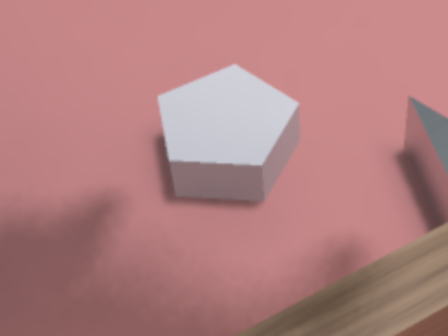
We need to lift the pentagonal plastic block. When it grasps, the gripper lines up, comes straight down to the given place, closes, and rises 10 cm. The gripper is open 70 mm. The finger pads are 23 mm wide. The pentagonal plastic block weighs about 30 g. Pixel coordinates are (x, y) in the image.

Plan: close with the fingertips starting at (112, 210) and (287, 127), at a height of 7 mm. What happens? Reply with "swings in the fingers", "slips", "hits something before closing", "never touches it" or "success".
hits something before closing
